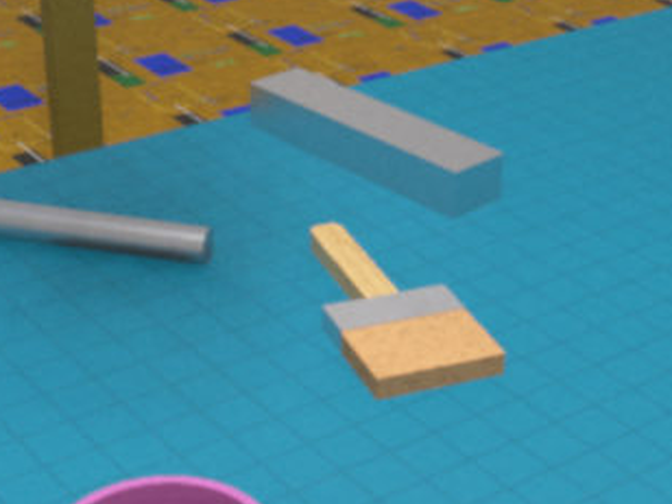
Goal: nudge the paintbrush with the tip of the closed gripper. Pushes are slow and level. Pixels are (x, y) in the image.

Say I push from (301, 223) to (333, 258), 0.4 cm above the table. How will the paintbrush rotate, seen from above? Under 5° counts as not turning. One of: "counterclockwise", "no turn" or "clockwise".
no turn
